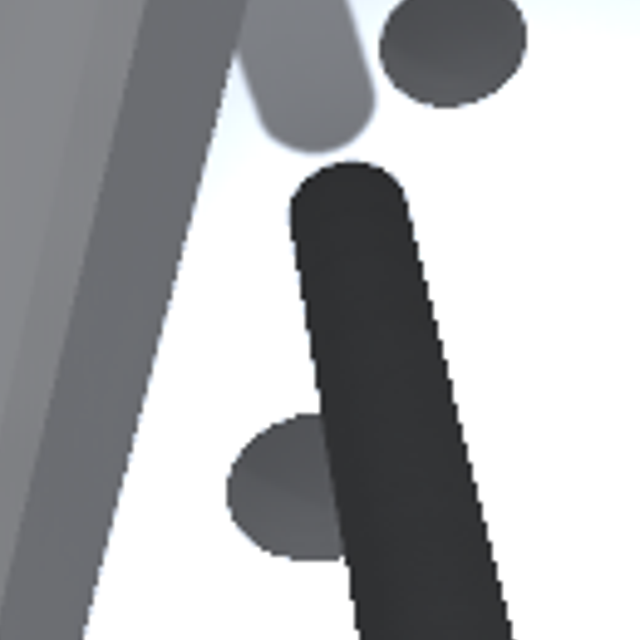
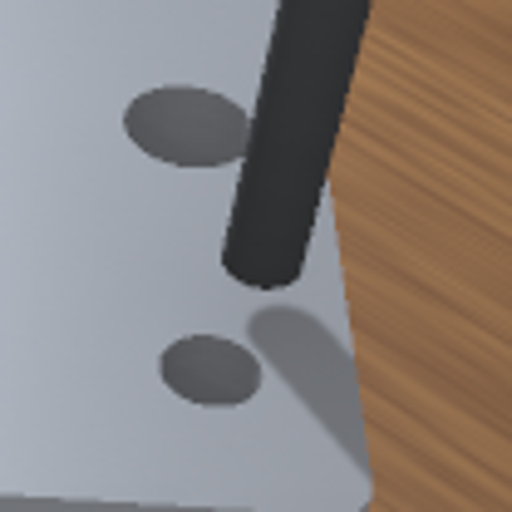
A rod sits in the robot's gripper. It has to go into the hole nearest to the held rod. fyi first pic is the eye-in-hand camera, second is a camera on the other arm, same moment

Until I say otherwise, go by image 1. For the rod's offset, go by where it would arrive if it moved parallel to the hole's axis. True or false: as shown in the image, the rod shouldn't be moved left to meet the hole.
True

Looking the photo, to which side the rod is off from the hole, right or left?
Left

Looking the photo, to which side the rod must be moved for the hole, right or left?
Right

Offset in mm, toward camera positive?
-8.1 mm
